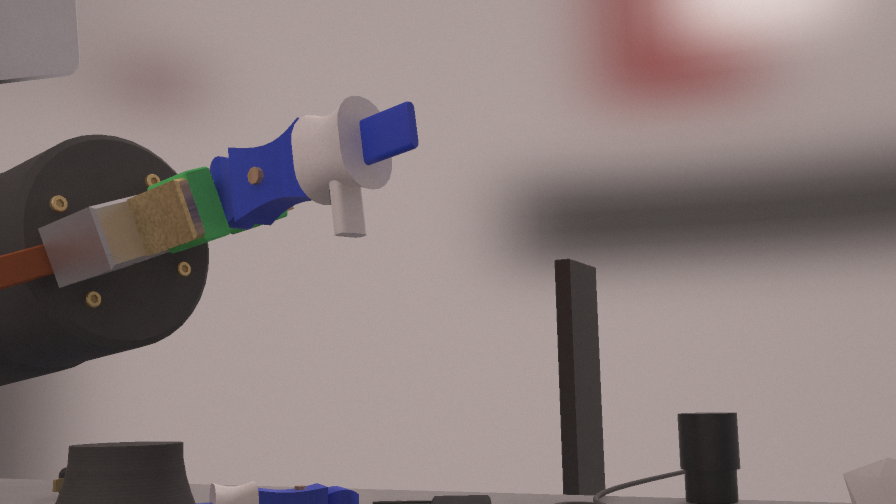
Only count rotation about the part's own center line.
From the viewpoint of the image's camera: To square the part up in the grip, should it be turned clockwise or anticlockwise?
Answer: Anticlockwise
